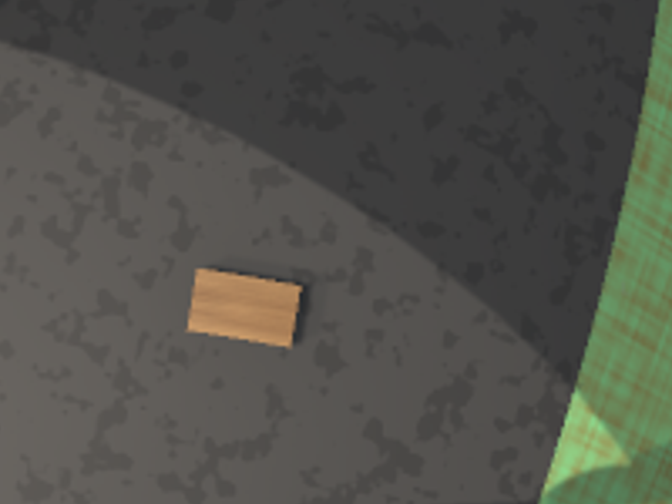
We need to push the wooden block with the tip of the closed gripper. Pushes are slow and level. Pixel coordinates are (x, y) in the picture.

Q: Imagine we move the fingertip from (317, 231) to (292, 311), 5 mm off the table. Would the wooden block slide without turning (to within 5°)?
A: No.
